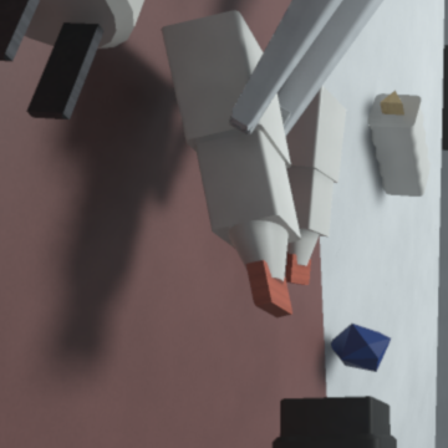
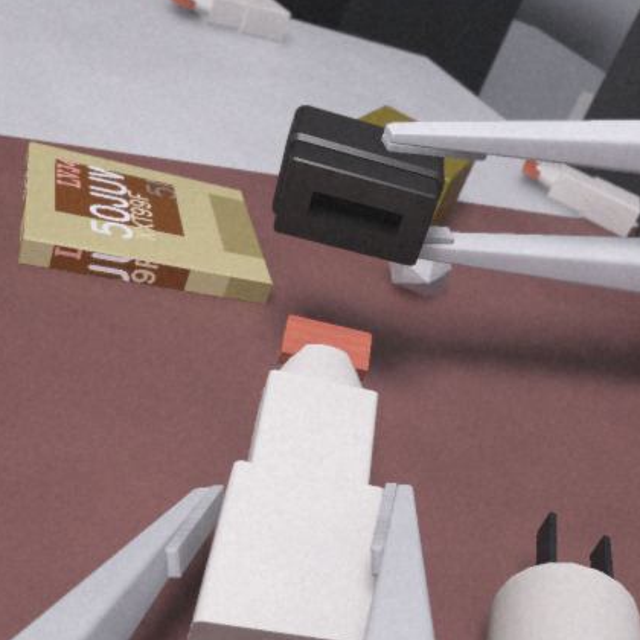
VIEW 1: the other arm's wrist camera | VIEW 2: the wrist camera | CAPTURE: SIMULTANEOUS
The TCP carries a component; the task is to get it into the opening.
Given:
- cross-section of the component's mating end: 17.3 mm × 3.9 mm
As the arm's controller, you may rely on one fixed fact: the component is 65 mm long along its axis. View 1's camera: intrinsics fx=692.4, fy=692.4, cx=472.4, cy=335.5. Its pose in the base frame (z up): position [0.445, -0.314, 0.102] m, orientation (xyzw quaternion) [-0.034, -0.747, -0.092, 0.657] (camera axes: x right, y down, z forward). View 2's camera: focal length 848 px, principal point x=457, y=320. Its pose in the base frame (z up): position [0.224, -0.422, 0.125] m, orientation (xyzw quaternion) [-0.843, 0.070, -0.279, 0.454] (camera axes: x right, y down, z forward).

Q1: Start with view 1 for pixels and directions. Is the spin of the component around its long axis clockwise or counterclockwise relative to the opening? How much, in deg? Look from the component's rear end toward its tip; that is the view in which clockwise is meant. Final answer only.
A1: Clockwise, 1°
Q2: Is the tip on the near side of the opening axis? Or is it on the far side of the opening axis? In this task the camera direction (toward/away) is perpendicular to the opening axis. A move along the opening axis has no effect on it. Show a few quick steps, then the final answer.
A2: View 1: tip at x=274, y=310, opening at x=340, y=401
View 2: tip at x=328, y=329, opening at x=355, y=215
Let g be the gap along the axis, d the offset away from view 1's camera, and s the offset to the right in view 1
s ≈ -14.6 mm
In view 1 it looks 21.1 mm out along the axis: 1.0 g - 0.06 d = 21.1
In view 2 it looks -2.3 mm across the axis (right is positive): -1.0 d - 0.09 s = -2.3
Solving: g = 21.3 mm, d = 3.6 mm
So: Far side
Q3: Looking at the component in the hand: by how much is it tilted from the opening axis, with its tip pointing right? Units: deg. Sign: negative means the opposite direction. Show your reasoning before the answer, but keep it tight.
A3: Tip at x=274, y=310
50 mm back along its center line: x=233, y=109
If it were straight, that would be at x=277, y=106
The difference has a component of 44.9 px left
At about 4.38 px/mm, that's 44.9 / 4.38 = 10.3 mm
Its rear end leans asin(10.3 / 50) = 12° that way, so its tip points right
So: +12
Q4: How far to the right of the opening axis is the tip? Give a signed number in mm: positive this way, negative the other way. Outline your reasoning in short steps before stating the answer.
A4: Tip at x=274, y=310, opening at x=340, y=401
Gap along the axis ≈ 21.4 mm
Pushed straight in, it lands at x=273, y=403
Its miss has a component of 67.1 px left
Scale that way ≈ 4.58 px/mm
Offset = 67.1 / 4.58 = 14.7 mm
So: -14.7
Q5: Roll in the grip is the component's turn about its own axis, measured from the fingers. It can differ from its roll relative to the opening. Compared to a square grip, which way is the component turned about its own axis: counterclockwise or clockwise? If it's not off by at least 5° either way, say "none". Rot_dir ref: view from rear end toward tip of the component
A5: Clockwise
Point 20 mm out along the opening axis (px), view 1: x=340, y=314
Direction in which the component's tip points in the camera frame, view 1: [0.24, 0.96, -0.13]
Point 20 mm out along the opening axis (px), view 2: x=348, y=267
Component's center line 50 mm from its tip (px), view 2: x=292, y=559
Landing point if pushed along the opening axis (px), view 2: x=337, y=270
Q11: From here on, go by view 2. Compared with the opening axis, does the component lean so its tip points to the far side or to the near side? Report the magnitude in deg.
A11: Near side, 12°
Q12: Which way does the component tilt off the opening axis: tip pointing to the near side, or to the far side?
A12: Near side
